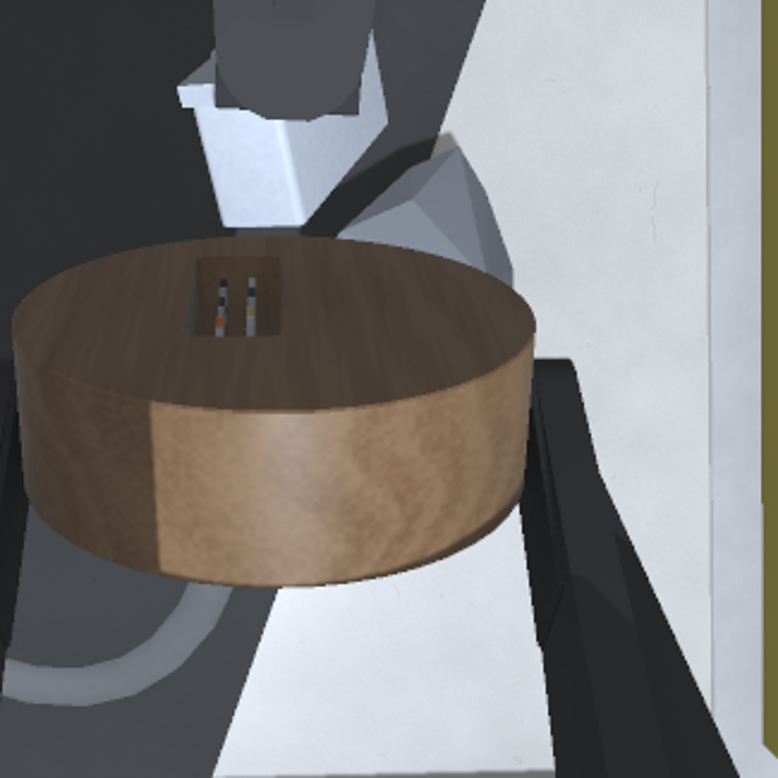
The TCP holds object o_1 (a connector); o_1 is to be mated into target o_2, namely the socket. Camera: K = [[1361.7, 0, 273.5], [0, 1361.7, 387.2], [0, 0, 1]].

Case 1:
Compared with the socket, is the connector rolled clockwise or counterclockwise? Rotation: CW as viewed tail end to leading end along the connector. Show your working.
Across its leading end, its midline runs from (271, 174) to (350, 171)
Matched to the socket, that would run from (267, 182) to (353, 164)
So it's rolled about 24° clockwise
Answer: Clockwise
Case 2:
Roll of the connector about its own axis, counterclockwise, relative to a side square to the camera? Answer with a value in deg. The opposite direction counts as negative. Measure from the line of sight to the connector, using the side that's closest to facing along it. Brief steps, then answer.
Across its leading end, its midline runs from (271, 174) to (350, 171)
Square to the camera, that would run from (267, 182) to (353, 163)
So it's rolled about 26° clockwise
Answer: -26
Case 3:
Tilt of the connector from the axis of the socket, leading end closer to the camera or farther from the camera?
Farther
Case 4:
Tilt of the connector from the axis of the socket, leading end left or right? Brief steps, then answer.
Leading end at (310, 173)
10 mm back along its center line: (289, 74)
If it were straight, that would be at (311, 68)
The difference has a component of 22.4 px left
At about 10.64 px/mm, that's 22.4 / 10.64 = 2.1 mm
Its tail end leans asin(2.1 / 10) = 12° that way, so its leading end points right
Answer: Right
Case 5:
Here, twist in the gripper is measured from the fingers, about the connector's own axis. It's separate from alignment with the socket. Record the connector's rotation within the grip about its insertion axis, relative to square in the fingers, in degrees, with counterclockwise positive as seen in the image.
-25°
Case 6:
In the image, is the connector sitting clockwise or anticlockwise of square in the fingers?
clockwise
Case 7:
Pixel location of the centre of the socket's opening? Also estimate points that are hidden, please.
(235, 293)
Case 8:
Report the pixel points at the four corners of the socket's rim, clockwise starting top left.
(196, 256), (280, 256), (281, 336), (182, 336)
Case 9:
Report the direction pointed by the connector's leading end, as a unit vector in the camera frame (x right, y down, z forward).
[0.21, 0.84, 0.49]
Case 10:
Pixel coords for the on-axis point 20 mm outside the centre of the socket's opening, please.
(233, 93)
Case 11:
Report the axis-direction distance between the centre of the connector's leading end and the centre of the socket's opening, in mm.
12.3 mm
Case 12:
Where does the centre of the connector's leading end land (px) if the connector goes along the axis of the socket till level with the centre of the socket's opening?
(309, 292)
